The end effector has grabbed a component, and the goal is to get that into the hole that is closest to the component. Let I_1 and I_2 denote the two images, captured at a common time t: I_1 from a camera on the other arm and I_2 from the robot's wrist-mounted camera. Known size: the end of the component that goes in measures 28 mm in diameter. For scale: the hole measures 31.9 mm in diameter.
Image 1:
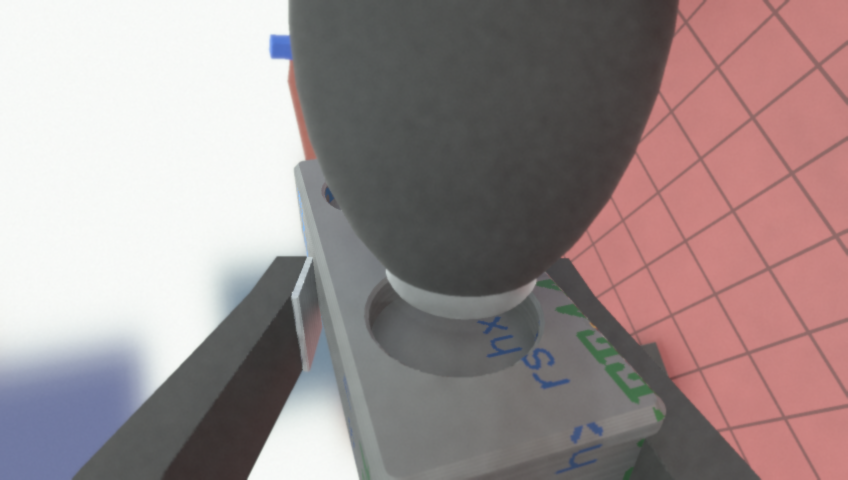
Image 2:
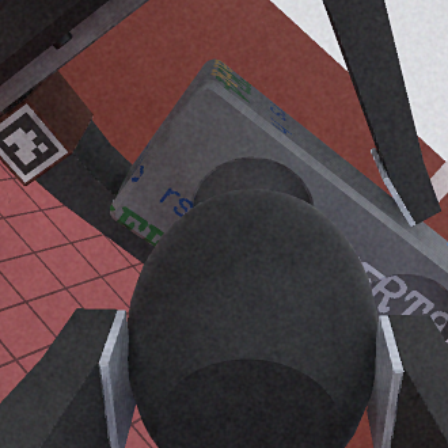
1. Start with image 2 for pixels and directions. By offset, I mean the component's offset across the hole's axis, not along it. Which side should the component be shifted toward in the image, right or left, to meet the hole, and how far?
Left, 1.2 mm
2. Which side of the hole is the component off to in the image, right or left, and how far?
Right, 1.2 mm
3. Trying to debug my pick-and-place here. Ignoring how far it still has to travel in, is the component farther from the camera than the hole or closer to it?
Farther
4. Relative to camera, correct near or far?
Near
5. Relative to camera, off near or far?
Far
